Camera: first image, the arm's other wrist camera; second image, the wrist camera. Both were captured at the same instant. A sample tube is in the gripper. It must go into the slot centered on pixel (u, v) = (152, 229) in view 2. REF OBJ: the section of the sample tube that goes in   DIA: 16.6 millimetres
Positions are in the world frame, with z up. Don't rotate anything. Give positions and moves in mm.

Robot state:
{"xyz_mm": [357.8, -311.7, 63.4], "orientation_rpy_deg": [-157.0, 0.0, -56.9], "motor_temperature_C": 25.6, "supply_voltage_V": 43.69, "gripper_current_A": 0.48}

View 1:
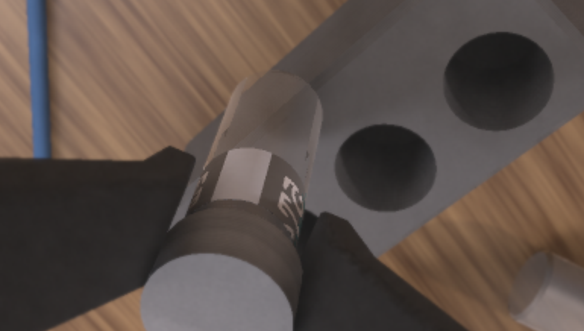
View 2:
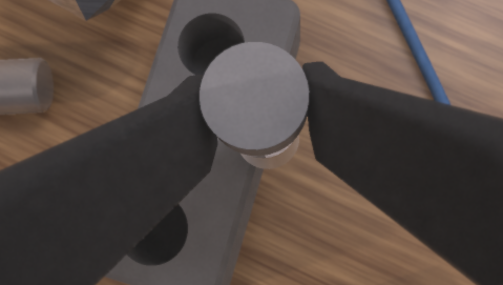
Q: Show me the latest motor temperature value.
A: 25.6 C
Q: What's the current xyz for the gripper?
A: [357.8, -311.7, 63.4]
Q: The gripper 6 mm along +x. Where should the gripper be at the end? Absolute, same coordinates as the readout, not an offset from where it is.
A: [363.8, -311.7, 63.4]
